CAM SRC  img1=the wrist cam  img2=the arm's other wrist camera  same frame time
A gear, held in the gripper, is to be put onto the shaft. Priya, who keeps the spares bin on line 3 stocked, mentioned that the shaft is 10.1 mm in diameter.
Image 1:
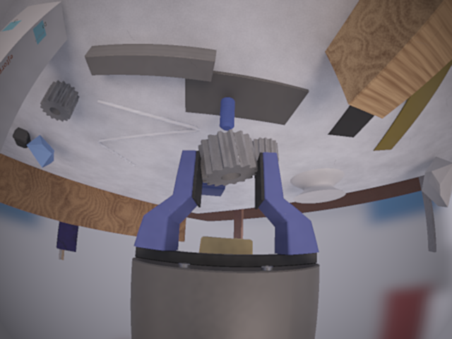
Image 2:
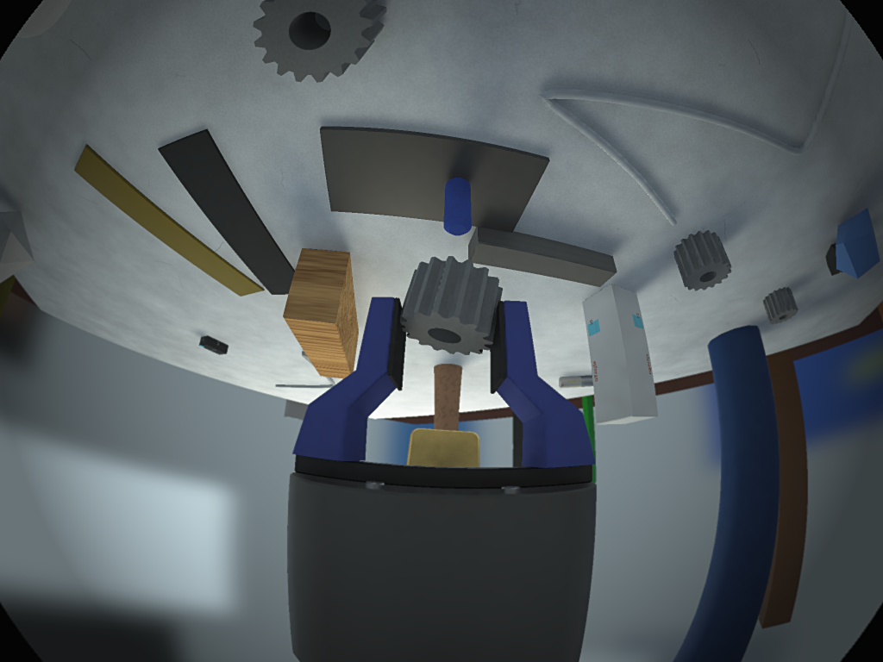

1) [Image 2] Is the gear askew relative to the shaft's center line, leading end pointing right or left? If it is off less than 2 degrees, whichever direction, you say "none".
Right
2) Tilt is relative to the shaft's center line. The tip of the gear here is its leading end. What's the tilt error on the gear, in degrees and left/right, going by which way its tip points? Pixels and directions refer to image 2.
11° right
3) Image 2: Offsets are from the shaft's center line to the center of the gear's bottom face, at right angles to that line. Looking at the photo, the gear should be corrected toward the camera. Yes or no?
Yes
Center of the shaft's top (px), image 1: [226, 128]
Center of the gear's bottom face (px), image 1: [224, 144]
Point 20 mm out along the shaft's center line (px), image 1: [225, 155]
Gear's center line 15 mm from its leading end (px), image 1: [229, 168]
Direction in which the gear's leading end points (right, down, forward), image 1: [-0.16, -0.92, 0.35]
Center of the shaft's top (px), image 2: [457, 230]
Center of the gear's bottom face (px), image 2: [457, 284]
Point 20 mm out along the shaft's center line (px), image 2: [456, 277]
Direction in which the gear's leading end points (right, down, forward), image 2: [0.23, -0.89, 0.39]
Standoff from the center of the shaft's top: 17 mm
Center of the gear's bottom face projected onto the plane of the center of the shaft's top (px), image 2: [458, 245]
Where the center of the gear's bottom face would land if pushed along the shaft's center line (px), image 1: [225, 120]
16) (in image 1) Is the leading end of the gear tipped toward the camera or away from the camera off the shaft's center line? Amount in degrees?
0 degrees
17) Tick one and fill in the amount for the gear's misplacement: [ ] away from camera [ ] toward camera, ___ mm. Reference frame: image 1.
Toward camera, 9 mm
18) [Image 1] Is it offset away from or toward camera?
Toward
